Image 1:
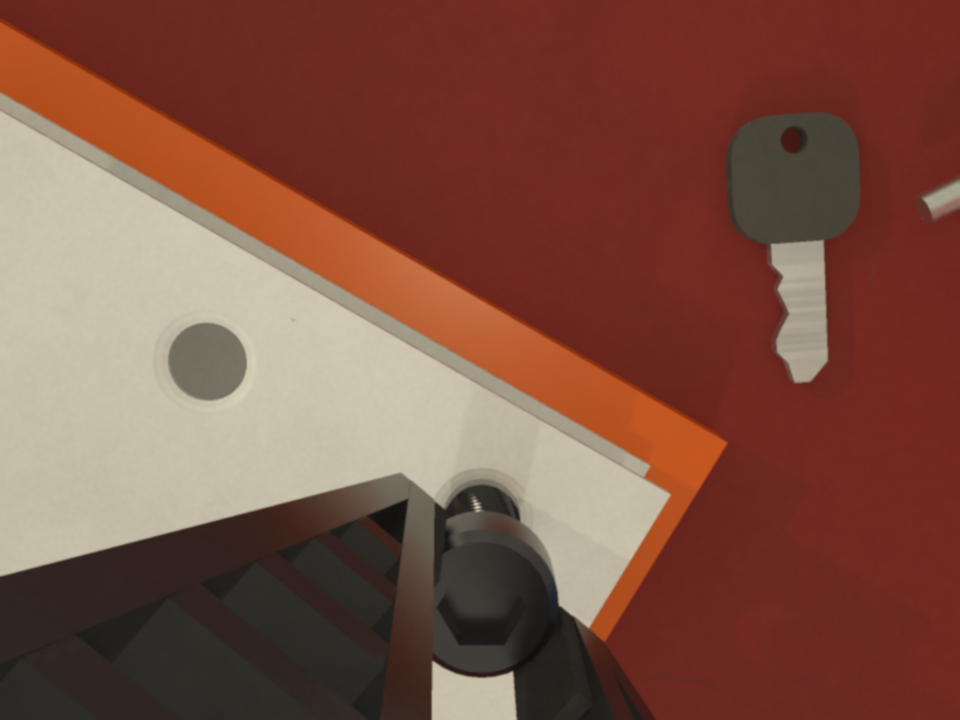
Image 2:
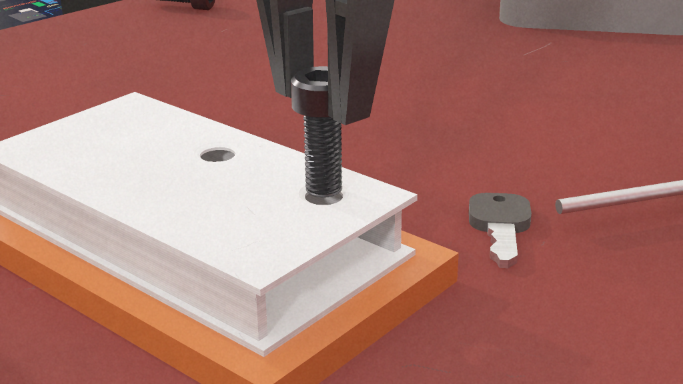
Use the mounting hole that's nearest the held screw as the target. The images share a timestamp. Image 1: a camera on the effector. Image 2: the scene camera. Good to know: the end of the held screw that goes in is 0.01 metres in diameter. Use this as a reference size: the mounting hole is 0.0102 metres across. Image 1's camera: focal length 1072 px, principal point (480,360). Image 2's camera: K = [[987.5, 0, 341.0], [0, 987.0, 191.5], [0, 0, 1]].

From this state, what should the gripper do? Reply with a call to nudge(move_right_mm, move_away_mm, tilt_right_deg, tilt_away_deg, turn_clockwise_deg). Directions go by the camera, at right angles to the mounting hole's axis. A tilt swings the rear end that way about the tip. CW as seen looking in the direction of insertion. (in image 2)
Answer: nudge(0.0, 0.0, 0, 0, 0)
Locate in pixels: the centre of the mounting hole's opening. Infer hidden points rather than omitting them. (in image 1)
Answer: (481,518)
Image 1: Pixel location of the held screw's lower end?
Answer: (481,520)
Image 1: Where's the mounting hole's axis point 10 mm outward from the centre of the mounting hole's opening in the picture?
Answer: (481,540)
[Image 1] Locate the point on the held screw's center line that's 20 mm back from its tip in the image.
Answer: (481,569)
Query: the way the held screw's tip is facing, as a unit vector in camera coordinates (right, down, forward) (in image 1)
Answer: [0.00, -0.12, 0.99]
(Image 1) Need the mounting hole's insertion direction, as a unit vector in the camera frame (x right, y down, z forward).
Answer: [0.00, -0.12, 0.99]
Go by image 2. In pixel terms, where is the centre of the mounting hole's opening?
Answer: (323,193)
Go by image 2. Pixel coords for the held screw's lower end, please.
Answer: (323,189)
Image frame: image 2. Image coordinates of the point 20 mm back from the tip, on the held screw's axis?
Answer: (322,120)
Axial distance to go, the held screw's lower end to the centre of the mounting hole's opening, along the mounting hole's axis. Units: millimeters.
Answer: 1.0 mm
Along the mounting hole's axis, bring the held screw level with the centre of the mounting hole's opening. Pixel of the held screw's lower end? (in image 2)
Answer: (323,193)
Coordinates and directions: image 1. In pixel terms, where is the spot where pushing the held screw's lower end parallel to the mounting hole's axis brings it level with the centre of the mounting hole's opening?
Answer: (481,518)
